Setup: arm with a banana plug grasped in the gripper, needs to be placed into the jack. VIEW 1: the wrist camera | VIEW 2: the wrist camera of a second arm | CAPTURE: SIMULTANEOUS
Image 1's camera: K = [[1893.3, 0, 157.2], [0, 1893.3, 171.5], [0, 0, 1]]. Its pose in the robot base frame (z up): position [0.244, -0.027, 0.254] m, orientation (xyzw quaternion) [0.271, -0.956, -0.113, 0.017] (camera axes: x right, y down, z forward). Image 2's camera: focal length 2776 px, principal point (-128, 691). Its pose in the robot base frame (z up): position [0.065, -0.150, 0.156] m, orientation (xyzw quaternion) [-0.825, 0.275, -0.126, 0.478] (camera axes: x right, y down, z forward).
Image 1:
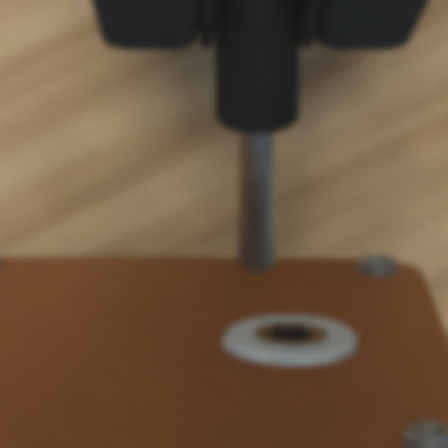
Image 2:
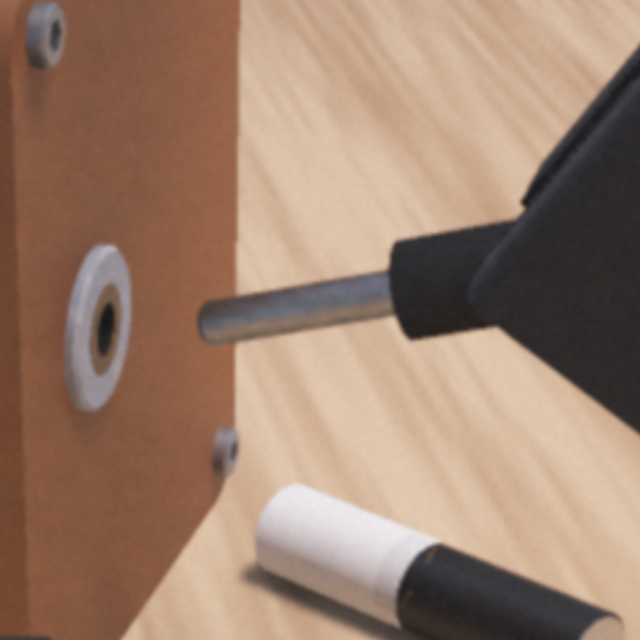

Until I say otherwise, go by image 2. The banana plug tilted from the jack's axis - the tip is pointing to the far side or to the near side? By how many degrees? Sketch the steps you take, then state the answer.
If it were straight, the banana plug would be seen about 74° from end-on
It's seen about 69° from end-on
Its back end leans 74 - 69 = 5° to the near side, so its tip points to the far side
Answer: Far side, 5°
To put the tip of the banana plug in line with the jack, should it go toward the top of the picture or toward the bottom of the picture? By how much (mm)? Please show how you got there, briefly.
Tip at (203, 325), jack at (105, 329)
Gap along the axis ≈ 7.6 mm
Pushed straight in, it lands at (119, 315)
Its miss has a component of 15.7 px toward the top of the picture
Scale that way ≈ 11.7 px/mm
Offset = 15.7 / 11.7 = 1.3 mm
Answer: Down, 1.3 mm
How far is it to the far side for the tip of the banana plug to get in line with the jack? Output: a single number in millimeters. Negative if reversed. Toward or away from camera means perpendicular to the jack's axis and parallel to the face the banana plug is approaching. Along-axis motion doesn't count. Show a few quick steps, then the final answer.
Image 2: tip at (203, 325), jack at (105, 329)
Image 1: tip at (257, 265), jack at (291, 333)
Let g be the gap along the axis, d the offset away from image 2's camera, and s the offset downward in image 2
s ≈ -1.3 mm
In image 2 it looks 8.3 mm out along the axis: 0.95 g + 0.31 d = 8.3
In image 1 it looks -3.7 mm across the axis (right is positive): -0.93 d + 0.38 s = -3.7
Solving: g = 7.6 mm, d = 3.4 mm
Answer: -3.4
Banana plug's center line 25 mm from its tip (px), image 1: (257, 53)
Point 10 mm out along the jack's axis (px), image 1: (292, 243)
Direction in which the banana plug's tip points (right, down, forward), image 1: [0.02, 0.87, 0.49]
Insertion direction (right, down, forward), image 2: [-0.92, -0.16, 0.37]
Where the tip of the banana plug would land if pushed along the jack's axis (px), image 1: (256, 332)
